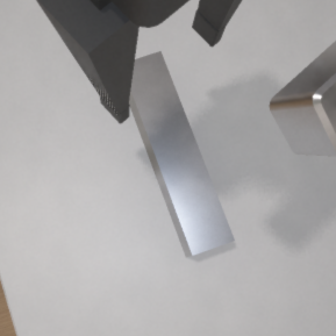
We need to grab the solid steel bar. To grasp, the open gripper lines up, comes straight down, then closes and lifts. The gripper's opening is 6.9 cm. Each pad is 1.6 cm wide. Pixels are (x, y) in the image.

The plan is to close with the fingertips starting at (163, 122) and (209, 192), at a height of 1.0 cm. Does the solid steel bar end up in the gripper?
No
